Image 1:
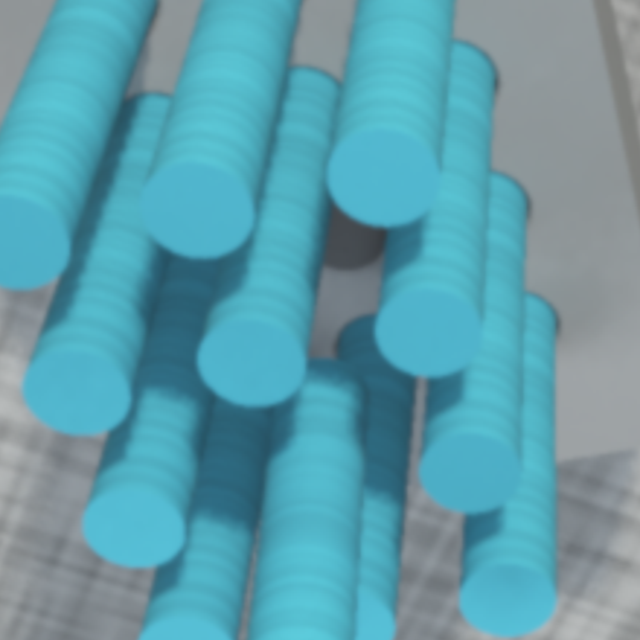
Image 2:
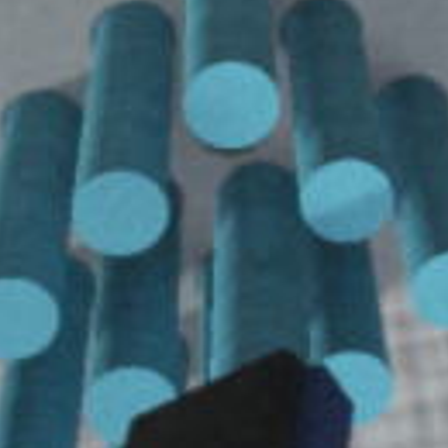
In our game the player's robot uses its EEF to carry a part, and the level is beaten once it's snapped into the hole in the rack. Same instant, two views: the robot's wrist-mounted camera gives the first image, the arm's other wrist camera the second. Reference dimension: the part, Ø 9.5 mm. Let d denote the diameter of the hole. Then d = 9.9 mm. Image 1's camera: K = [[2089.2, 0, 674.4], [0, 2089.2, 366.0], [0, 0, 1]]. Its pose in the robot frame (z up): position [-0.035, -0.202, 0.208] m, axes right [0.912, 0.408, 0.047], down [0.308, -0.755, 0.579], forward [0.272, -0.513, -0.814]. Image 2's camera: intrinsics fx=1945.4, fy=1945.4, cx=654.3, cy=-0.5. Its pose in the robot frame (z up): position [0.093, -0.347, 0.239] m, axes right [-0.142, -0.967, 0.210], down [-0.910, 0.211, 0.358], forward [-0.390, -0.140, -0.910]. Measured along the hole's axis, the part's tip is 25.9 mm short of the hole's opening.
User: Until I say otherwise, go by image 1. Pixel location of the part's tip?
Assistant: (322, 395)

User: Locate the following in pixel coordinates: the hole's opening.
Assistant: (342, 235)

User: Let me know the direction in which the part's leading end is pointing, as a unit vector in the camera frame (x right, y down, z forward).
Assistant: [-0.08, -0.58, 0.81]

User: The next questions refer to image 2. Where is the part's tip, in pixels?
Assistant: (259, 198)

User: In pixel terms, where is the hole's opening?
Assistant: (232, 119)

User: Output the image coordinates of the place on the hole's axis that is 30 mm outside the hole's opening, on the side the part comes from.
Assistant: (235, 229)

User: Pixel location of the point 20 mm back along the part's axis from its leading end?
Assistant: (260, 278)

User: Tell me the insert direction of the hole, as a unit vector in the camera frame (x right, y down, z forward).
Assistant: [-0.21, -0.36, 0.91]

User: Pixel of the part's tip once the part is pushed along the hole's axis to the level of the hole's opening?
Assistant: (254, 106)

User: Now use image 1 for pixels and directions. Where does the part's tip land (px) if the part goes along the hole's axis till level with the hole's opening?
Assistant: (343, 259)

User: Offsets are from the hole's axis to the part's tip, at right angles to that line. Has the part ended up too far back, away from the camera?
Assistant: Yes

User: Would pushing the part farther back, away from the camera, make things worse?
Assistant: Yes

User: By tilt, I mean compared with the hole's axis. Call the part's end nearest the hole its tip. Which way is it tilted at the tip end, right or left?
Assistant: left

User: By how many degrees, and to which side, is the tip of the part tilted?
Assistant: 2° to the left

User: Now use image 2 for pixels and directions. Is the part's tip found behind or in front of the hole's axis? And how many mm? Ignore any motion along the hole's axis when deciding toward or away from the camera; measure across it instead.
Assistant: 1.6 mm in front

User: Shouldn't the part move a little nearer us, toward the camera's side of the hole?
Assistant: No

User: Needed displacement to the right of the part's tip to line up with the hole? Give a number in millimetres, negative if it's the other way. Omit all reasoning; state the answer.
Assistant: -2.7

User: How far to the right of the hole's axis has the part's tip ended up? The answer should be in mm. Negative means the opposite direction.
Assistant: +2.7
